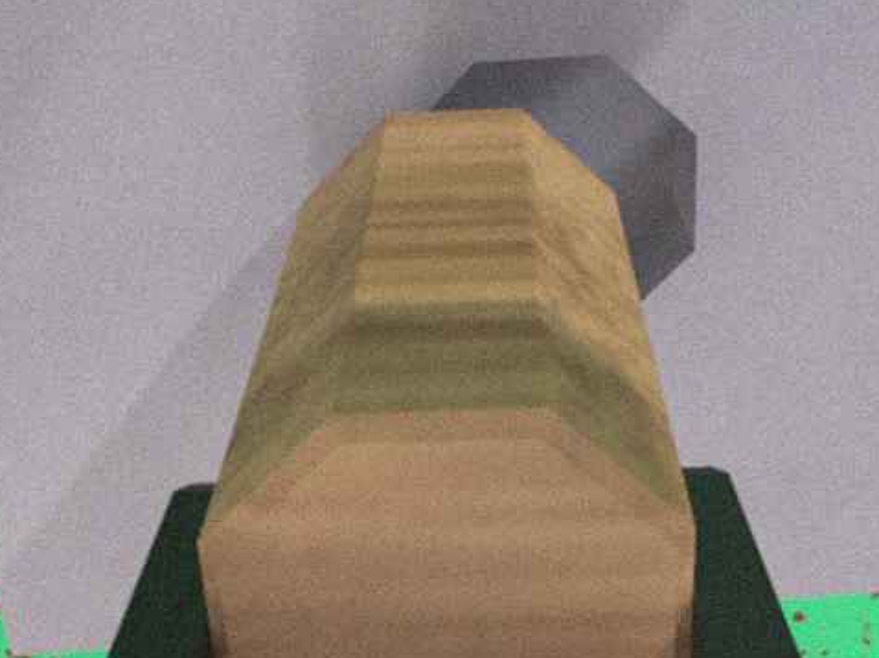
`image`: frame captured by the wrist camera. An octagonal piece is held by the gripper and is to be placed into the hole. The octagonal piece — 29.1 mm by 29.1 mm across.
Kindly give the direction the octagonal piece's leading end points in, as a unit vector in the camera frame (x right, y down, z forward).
[-0.01, -0.41, 0.91]
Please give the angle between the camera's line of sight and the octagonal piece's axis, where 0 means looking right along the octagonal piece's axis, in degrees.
26 deg
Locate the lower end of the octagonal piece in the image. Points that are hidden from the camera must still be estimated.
x=461, y=249
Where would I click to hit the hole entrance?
x=545, y=203
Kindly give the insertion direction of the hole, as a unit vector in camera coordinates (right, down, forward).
[-0.05, -0.41, 0.91]
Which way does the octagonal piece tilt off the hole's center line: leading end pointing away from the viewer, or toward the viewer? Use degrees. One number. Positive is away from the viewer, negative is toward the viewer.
1
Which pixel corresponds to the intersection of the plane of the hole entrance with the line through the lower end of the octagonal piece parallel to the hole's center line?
x=459, y=223
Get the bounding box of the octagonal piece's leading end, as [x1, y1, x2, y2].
[319, 117, 599, 369]
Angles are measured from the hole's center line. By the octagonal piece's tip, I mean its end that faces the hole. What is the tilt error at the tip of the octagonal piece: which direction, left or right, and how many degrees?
Right, 2°
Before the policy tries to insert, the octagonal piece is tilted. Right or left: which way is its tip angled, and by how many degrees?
Right, 2 degrees
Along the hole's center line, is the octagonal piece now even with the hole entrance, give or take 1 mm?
No
